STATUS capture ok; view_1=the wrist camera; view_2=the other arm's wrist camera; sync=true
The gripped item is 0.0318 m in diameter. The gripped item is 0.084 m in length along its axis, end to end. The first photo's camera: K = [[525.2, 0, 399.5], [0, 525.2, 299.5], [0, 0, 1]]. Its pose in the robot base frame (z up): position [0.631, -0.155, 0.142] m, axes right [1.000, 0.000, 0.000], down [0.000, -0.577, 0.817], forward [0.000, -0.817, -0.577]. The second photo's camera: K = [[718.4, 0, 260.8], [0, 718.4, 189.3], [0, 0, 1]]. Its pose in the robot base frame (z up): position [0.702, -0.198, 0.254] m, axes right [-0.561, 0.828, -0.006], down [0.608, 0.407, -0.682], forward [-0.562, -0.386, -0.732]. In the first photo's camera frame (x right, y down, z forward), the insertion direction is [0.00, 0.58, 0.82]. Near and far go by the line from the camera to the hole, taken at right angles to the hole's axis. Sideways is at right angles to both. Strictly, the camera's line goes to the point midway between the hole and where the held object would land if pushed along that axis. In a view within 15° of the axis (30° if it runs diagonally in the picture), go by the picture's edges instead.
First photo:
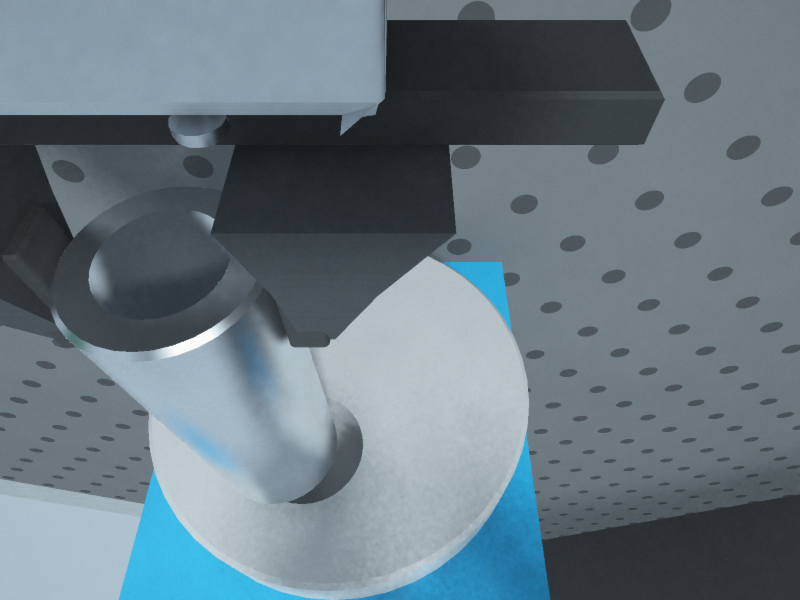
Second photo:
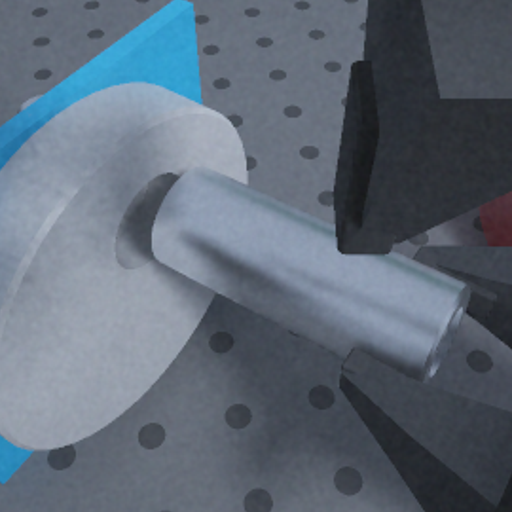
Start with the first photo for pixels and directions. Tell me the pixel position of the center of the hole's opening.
(307, 446)

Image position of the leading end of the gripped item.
(280, 444)

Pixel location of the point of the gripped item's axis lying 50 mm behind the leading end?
(228, 364)

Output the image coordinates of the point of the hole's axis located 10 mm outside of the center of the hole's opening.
(302, 434)

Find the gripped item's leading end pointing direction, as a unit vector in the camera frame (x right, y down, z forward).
[0.02, 0.55, 0.84]

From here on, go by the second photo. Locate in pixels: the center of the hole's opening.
(151, 221)

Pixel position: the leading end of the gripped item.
(185, 215)

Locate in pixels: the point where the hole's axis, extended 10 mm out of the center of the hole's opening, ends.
(177, 235)

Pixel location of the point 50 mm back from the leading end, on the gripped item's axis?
(330, 285)

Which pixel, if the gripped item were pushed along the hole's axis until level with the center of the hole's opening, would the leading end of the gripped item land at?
(164, 203)

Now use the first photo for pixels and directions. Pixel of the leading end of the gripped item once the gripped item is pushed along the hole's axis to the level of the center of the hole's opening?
(285, 454)

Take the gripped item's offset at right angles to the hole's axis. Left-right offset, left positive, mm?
7 mm

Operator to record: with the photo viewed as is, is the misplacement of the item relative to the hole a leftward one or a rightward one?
Leftward

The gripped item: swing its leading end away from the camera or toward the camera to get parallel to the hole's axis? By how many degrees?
Toward, 1 degree

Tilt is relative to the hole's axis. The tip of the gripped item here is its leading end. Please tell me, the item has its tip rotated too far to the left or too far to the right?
Too far to the right.
